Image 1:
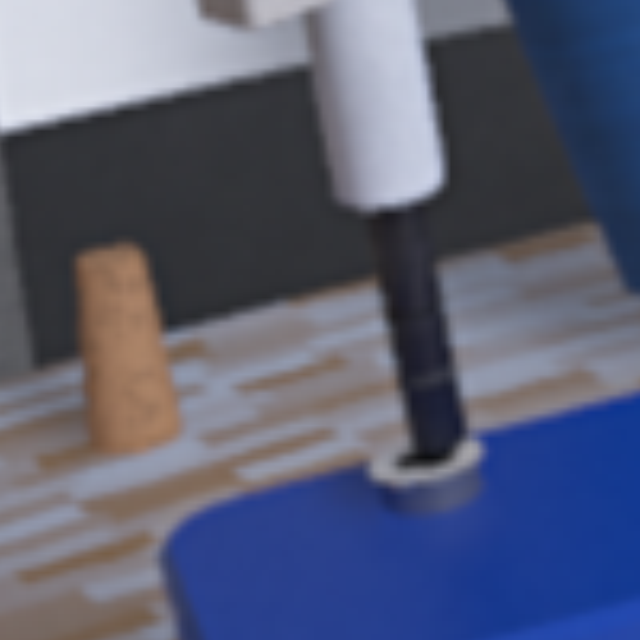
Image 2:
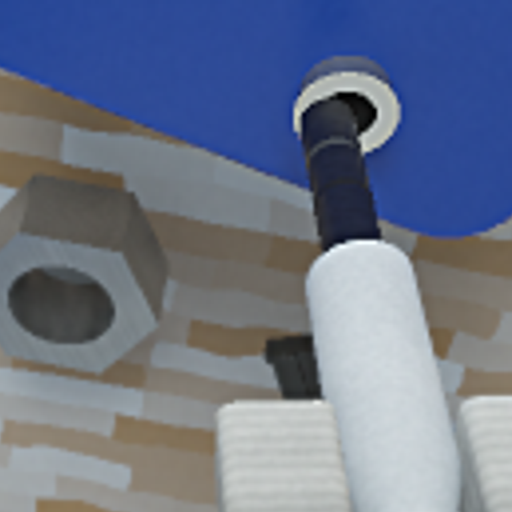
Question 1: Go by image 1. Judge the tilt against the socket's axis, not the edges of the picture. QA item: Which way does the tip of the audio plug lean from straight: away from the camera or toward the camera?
The tip leans 8° away from the camera.
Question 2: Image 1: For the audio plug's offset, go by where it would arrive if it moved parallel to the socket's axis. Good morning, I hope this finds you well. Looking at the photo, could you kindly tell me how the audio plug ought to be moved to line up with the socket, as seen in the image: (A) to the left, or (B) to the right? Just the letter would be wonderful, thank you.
A
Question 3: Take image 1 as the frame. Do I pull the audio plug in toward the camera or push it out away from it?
Pull it in toward the camera, 1.4 mm.
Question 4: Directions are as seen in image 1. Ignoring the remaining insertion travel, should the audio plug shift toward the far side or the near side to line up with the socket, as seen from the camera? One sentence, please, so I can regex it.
It should shift toward the near side.
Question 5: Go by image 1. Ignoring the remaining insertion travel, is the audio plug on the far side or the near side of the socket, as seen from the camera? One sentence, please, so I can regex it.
It is on the far side.
